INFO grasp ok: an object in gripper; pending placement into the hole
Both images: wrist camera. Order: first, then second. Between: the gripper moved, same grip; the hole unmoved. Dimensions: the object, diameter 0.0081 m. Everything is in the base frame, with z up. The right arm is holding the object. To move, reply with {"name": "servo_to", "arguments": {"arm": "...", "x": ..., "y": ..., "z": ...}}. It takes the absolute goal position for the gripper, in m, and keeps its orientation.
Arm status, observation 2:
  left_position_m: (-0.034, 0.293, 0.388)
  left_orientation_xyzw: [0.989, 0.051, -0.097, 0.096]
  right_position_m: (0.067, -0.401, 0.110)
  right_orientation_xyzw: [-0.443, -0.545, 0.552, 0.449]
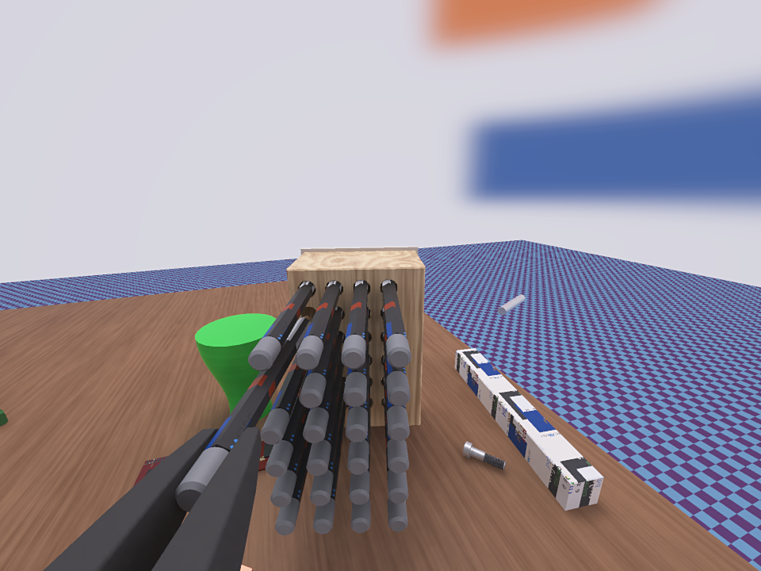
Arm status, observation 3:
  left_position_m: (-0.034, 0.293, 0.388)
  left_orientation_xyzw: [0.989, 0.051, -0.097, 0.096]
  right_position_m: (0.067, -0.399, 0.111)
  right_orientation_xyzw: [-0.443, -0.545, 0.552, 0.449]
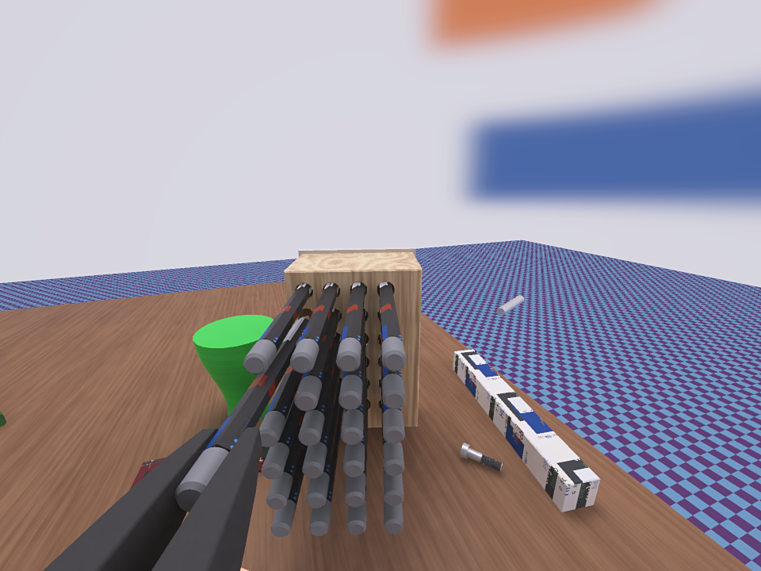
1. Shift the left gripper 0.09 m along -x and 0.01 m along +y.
{"name": "servo_to", "arguments": {"arm": "left", "x": -0.124, "y": 0.303, "z": 0.388}}
